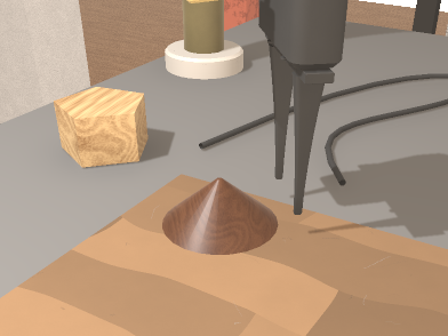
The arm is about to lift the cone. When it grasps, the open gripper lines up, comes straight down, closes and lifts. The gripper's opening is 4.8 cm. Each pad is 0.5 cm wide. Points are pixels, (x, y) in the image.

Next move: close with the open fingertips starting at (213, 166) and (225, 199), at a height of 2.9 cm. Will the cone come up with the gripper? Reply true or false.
false
